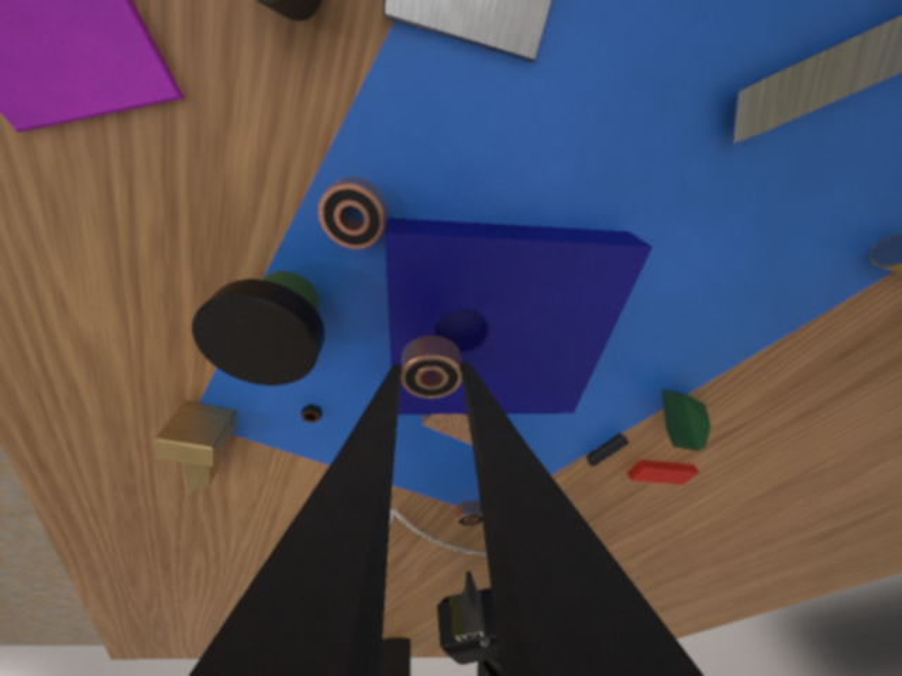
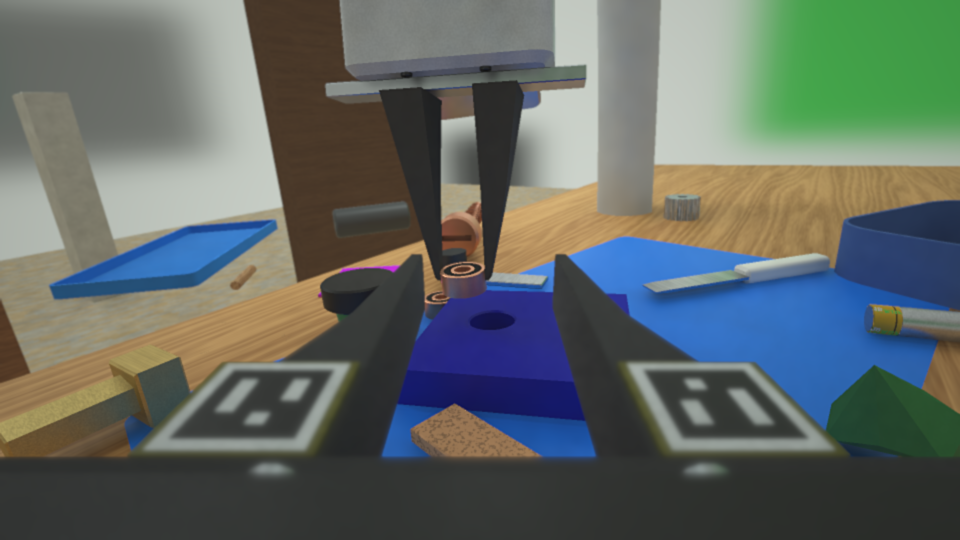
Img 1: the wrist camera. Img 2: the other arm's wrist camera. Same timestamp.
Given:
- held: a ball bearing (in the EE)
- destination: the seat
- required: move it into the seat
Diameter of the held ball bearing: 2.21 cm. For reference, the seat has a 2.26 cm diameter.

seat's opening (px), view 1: [461, 333]
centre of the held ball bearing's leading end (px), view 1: [431, 358]
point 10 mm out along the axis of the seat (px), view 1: [463, 348]
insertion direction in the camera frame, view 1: [-0.07, -0.61, 0.79]
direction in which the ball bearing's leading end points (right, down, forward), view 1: [-0.05, -0.64, 0.77]
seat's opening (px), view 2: [492, 319]
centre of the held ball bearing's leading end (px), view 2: [464, 289]
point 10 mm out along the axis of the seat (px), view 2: [491, 301]
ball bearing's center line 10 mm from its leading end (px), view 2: [462, 270]
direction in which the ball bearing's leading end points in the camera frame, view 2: [0.08, 0.94, 0.34]
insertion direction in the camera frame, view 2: [0.05, 0.95, 0.31]
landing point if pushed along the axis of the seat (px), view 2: [466, 318]
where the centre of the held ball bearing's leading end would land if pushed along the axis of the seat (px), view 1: [430, 333]
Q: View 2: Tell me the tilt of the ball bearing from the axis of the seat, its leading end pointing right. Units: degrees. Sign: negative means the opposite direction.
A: 1
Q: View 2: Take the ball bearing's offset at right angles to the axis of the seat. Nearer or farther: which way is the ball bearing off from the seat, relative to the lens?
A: Farther
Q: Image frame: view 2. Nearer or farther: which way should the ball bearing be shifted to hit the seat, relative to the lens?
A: Nearer
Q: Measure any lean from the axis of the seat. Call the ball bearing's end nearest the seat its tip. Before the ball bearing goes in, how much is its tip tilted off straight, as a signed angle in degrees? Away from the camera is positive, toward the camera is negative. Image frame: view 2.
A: +2°
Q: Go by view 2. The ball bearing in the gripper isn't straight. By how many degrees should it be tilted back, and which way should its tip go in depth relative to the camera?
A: 2°, tip toward the camera
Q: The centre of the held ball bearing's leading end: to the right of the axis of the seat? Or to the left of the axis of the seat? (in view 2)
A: left
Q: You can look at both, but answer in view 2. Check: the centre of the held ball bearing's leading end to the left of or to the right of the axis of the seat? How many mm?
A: 12.7 mm left
